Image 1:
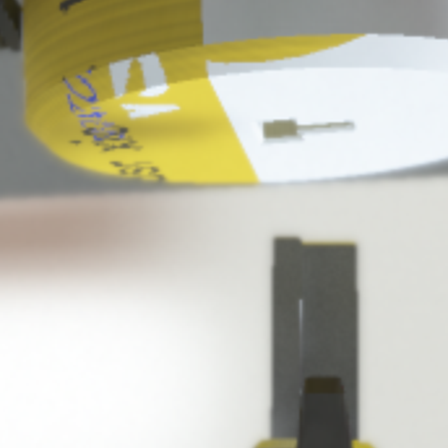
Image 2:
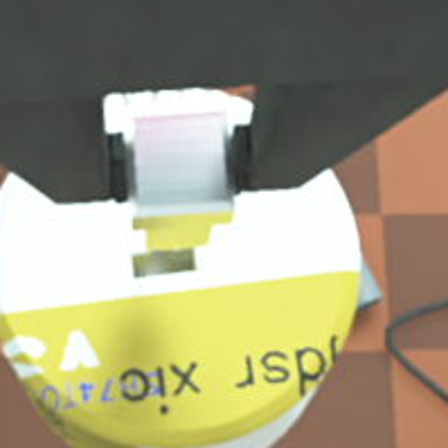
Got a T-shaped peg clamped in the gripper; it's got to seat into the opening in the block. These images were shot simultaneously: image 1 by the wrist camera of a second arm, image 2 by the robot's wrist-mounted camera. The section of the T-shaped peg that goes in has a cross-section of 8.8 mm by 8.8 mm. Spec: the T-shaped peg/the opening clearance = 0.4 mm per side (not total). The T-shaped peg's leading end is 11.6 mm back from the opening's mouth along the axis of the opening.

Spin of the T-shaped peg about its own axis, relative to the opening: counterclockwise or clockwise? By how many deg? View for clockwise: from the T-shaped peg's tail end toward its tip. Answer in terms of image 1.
4 degrees clockwise
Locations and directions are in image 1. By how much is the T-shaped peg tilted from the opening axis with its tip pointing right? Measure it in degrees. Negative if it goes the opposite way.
+4
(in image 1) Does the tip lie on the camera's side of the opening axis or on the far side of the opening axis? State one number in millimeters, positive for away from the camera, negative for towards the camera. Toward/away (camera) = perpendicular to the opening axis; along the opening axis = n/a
+1.9
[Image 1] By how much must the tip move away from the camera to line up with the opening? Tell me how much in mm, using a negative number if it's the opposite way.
-1.9
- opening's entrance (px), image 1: (305, 129)
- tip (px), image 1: (315, 242)
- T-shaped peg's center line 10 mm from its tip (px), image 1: (315, 339)
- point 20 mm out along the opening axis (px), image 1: (319, 321)
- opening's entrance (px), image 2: (160, 243)
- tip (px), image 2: (174, 218)
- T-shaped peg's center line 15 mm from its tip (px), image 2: (176, 191)
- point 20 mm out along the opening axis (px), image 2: (161, 202)
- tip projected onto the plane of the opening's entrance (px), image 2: (173, 241)
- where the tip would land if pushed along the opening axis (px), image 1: (307, 133)
